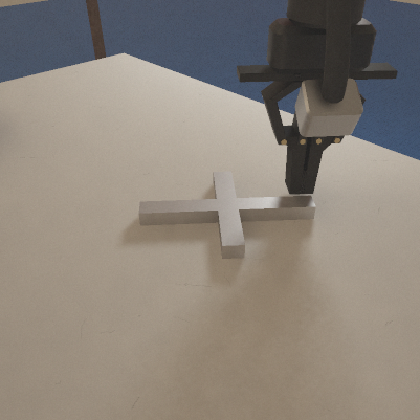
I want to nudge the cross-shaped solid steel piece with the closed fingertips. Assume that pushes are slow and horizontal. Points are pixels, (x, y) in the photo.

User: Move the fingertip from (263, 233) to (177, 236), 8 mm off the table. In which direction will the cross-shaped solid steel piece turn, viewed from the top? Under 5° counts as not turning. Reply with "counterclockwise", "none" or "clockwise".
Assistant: clockwise
